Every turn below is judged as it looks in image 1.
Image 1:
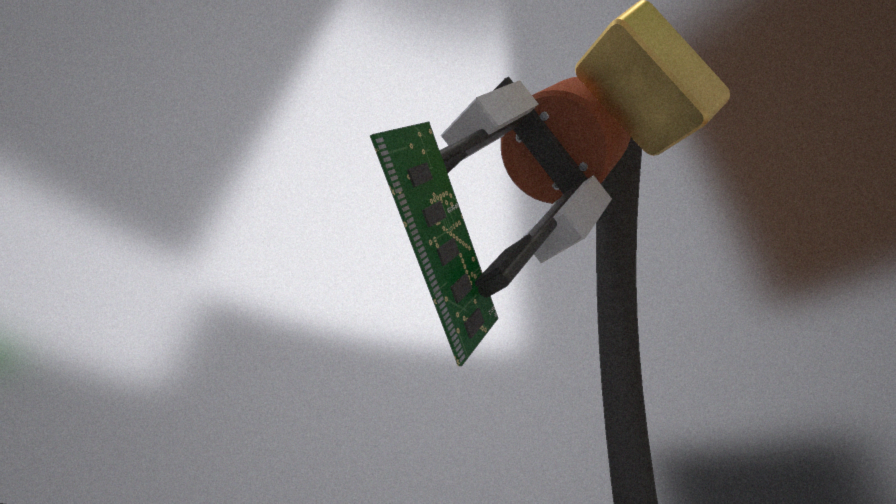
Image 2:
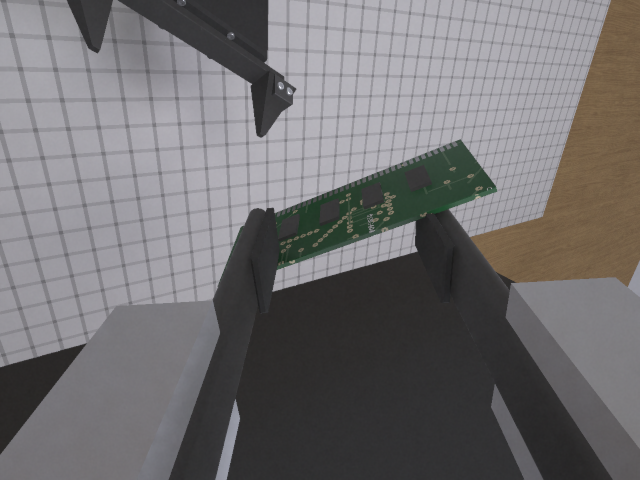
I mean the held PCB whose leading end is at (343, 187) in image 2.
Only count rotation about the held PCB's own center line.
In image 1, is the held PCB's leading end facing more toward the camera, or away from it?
Toward

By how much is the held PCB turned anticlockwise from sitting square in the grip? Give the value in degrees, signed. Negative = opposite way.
-21

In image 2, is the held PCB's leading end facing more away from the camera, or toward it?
Away
